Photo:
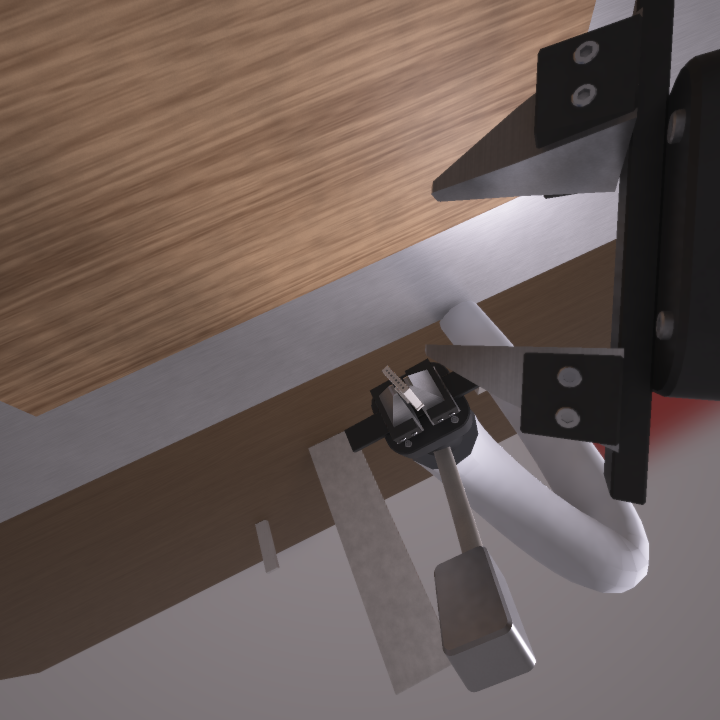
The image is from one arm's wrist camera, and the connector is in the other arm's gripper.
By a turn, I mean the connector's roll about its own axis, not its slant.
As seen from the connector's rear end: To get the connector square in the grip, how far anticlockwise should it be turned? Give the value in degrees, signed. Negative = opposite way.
+15
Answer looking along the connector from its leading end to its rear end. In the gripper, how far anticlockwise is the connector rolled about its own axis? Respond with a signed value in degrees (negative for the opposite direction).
+15
